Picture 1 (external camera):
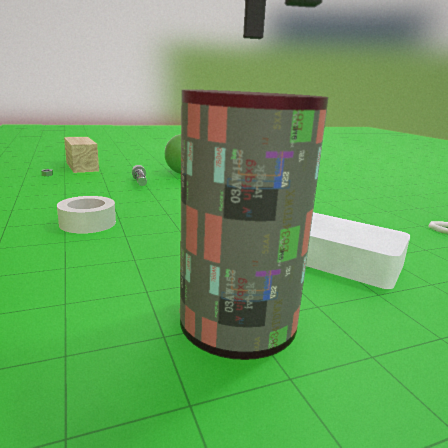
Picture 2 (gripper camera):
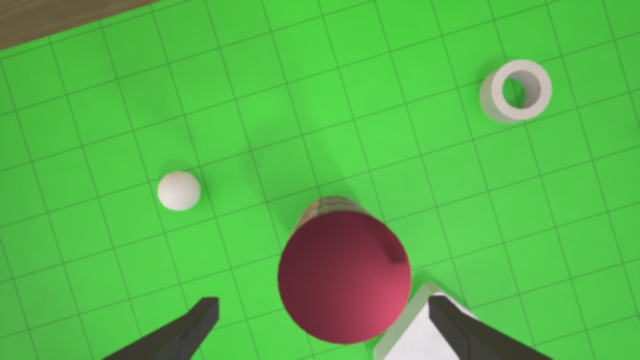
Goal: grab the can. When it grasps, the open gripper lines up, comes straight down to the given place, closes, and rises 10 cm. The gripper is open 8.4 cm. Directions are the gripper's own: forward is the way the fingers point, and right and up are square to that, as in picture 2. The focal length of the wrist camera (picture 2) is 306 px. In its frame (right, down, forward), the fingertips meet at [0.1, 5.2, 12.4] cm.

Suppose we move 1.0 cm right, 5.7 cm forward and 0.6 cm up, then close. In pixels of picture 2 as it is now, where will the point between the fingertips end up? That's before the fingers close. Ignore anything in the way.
[340, 256]

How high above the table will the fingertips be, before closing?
9.1 cm

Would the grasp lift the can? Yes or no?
Yes
